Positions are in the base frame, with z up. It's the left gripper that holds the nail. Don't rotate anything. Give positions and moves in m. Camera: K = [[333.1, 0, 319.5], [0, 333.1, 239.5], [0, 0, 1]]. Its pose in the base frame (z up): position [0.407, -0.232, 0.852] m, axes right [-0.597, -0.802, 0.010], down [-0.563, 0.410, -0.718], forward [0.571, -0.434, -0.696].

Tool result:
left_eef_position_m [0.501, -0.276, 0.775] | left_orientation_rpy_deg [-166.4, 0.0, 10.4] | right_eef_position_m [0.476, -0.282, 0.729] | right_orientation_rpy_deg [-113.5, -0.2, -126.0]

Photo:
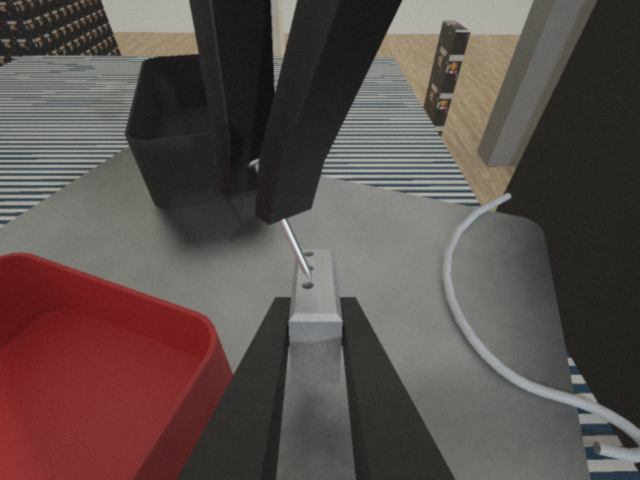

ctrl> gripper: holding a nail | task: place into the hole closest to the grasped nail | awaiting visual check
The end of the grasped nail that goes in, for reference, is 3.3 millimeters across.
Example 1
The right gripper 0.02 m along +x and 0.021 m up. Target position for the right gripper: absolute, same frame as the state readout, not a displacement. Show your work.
Now at [0.476, -0.282, 0.729]
Move by [0.020, 0.000, 0.021]
x: 0.476 + 0.020 = 0.496
y: -0.282 + 0.000 = -0.282
z: 0.729 + 0.021 = 0.750
=> [0.496, -0.282, 0.750]
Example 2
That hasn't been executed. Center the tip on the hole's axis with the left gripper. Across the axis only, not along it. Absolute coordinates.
[0.502, -0.275, 0.775]
